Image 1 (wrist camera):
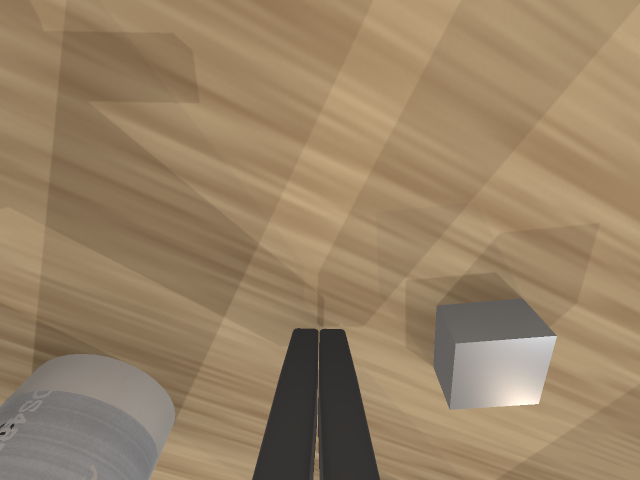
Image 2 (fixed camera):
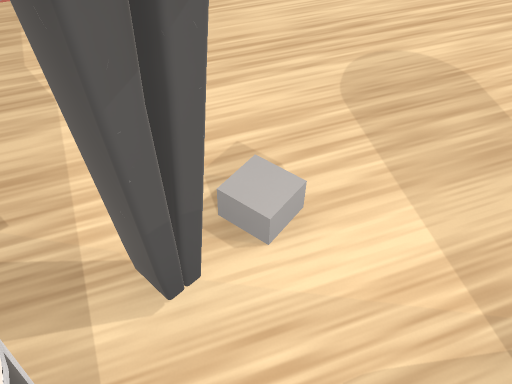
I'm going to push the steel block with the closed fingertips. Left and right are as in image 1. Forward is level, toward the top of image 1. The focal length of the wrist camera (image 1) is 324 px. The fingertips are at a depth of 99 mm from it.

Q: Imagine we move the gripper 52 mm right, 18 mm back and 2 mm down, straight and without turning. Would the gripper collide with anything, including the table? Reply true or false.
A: true

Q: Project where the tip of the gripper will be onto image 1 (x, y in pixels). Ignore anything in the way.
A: (473, 391)
